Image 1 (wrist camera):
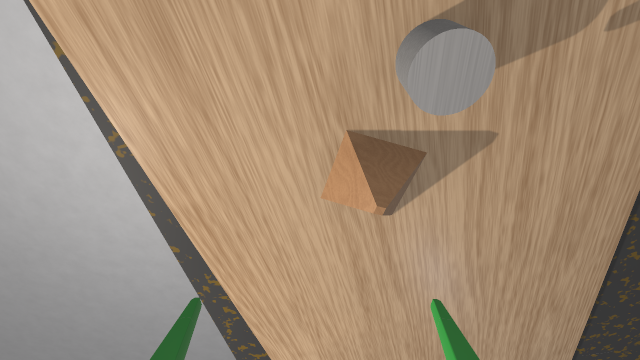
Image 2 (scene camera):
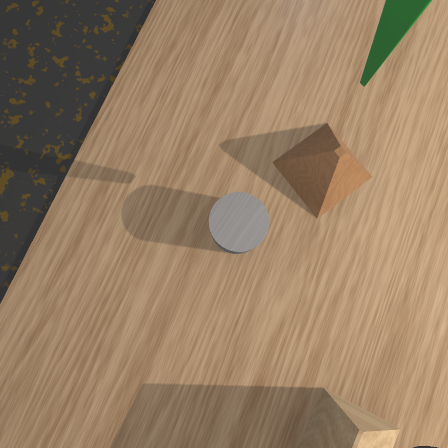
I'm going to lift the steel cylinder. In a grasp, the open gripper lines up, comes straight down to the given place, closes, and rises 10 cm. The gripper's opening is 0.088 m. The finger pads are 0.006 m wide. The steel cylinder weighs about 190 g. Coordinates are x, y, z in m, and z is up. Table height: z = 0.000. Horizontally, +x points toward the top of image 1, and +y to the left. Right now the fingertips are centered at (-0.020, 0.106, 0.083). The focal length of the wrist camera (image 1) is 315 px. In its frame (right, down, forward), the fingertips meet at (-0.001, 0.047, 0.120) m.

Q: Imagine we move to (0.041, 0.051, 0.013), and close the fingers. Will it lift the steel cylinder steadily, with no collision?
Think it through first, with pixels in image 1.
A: Open fingertips: (340, 81) and (532, 83)
Their height above the table: 0.013 m
Way in: clear.
The fingers overlap it by 0.013 m from their tips.
Width at the pads: 0.033 m
Once gripped, the pads press on it about 10° from head-on.
Weight: about 190 g
Center of mass: (440, 66), 0.007 m horizontally from the middle of where it's gripped
The pads can hold that.
Answer: Yes
